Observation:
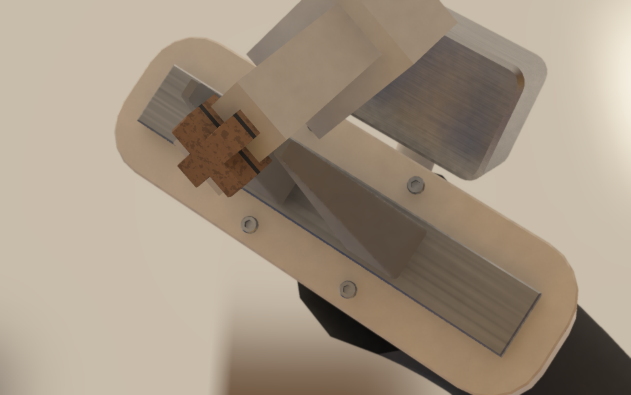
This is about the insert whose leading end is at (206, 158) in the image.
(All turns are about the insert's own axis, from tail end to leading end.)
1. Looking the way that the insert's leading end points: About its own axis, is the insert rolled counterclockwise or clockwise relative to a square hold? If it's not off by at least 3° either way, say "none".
counterclockwise

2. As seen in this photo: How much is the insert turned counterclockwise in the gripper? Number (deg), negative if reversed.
-26
